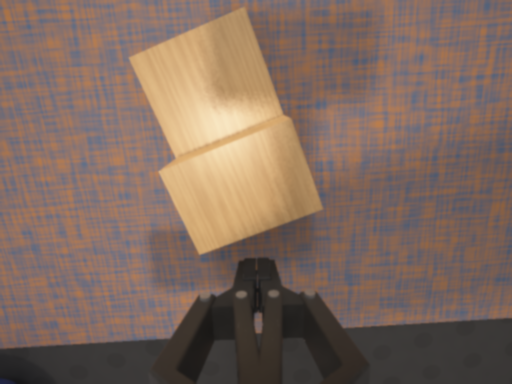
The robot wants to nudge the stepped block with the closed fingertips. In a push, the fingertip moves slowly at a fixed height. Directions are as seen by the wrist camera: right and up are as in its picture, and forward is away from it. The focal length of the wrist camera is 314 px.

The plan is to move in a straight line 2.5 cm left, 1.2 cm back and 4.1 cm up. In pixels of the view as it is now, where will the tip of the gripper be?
[206, 196]

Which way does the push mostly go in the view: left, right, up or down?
up

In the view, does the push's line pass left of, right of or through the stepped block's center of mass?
Left of it

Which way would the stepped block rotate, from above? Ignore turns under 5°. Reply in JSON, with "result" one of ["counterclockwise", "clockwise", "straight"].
{"result": "clockwise"}
